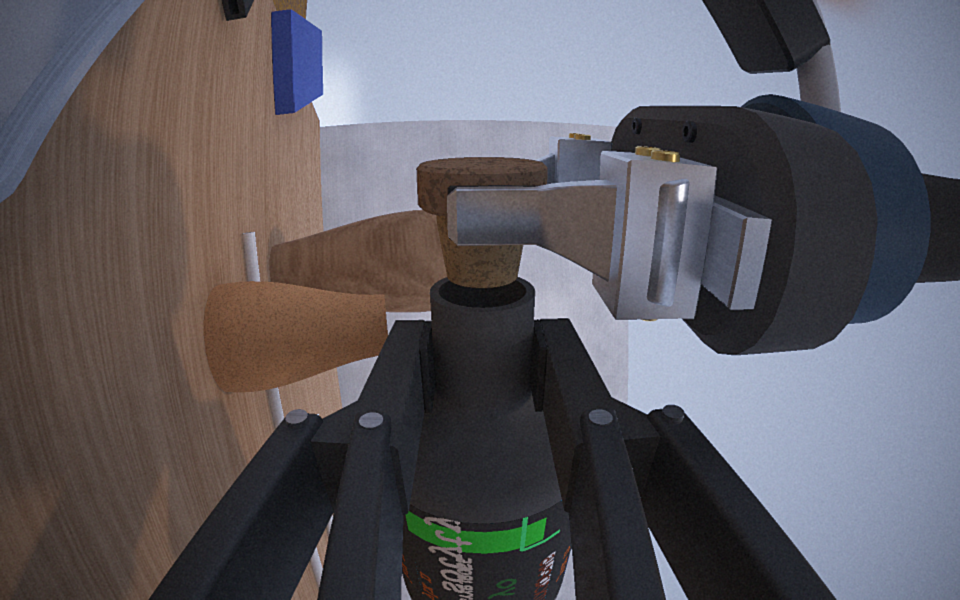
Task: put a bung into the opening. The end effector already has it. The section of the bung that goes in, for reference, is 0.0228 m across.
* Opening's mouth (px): (482, 289)
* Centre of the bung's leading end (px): (482, 274)
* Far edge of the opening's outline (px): (482, 274)
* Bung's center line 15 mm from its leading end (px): (482, 218)
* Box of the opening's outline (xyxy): [438, 274, 526, 307]
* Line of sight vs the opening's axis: 68°
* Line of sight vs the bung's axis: 70°
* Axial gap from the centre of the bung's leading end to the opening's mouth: 4.2 mm
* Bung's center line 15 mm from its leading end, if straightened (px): (482, 218)
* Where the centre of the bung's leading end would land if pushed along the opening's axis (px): (482, 289)
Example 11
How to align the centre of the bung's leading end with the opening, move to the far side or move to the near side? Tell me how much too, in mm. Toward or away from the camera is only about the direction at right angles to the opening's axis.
0.0 mm
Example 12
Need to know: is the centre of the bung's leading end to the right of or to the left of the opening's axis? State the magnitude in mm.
0.0 mm
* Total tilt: 0°
